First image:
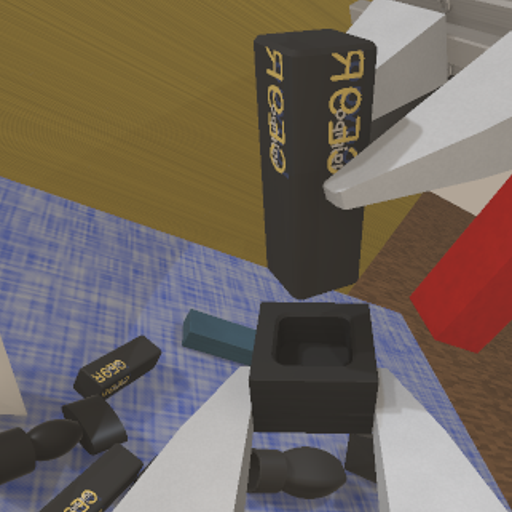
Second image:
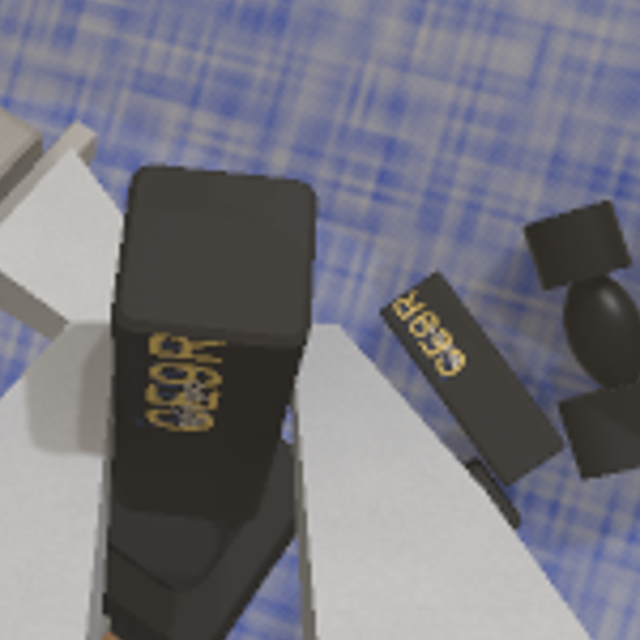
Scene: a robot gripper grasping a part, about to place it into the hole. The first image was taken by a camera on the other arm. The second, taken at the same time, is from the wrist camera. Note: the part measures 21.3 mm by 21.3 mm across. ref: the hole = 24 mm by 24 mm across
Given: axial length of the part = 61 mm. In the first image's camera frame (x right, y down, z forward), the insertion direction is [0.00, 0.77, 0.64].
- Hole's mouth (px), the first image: x=314, y=337
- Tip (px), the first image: x=312, y=275
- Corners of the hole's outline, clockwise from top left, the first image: x=279, y=313, x=350, y=314, x=353, y=364, x=274, y=362
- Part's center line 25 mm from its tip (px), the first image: x=312, y=195
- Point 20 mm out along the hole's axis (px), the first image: x=314, y=285
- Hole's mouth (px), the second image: x=168, y=492
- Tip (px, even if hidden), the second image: x=192, y=449
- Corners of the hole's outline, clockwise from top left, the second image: x=151, y=397, x=269, y=476, x=186, y=595, x=64, y=508
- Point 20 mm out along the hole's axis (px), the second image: x=172, y=448
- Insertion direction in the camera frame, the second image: [-0.03, 0.52, 0.86]
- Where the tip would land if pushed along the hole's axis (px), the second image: x=185, y=498
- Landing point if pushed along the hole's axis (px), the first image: x=311, y=331
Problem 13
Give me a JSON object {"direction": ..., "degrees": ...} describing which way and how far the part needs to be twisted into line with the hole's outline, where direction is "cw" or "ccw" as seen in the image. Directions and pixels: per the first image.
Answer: {"direction": "cw", "degrees": 29}
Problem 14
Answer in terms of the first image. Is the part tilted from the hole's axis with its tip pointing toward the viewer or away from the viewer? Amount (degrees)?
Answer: 0°
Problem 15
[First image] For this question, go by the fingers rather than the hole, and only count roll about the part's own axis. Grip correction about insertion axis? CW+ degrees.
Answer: -5°
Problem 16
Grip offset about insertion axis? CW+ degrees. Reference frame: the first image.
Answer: +5°
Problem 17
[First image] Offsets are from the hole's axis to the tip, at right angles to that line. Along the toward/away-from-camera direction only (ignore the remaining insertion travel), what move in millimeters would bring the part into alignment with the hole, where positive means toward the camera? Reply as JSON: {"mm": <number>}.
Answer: {"mm": 2.9}
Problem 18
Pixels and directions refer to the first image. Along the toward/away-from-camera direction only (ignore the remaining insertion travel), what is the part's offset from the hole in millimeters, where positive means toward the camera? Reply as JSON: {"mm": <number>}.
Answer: {"mm": -2.9}
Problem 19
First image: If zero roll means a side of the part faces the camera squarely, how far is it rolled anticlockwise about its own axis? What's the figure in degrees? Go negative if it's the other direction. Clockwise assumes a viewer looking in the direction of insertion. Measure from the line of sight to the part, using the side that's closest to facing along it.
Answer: 29
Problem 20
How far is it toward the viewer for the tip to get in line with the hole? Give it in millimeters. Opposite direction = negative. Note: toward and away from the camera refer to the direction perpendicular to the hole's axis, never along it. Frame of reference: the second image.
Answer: -0.6
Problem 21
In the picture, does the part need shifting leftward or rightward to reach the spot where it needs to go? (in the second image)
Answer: It needs shifting leftward.
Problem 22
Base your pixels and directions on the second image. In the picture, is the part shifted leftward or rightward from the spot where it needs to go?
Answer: It's shifted rightward.
